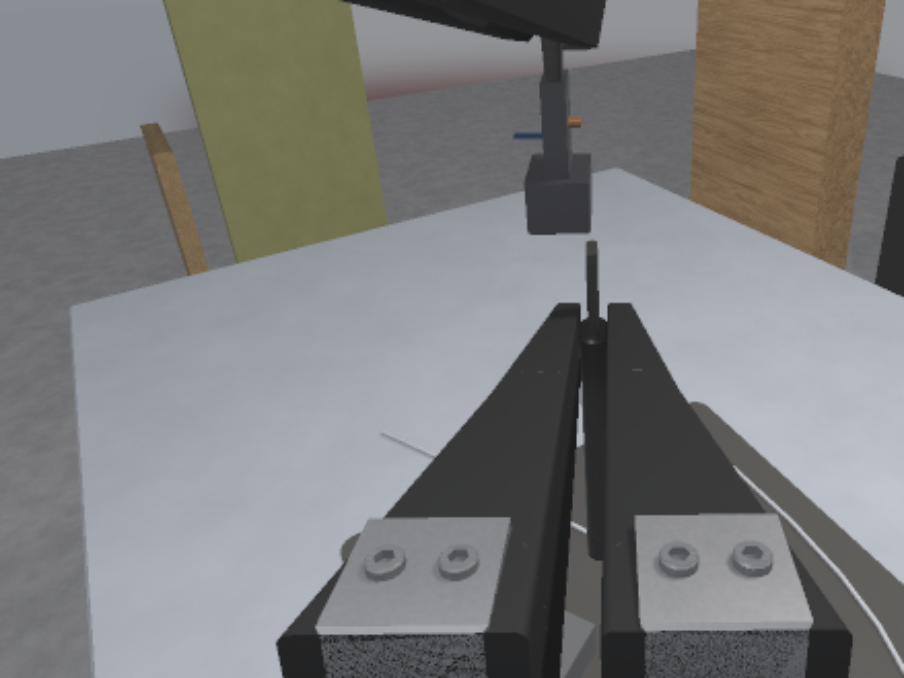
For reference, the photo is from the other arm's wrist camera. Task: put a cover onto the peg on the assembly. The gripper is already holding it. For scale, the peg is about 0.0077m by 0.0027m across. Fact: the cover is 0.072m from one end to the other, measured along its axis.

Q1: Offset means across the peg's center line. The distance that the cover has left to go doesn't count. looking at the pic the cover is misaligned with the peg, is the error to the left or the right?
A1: to the left
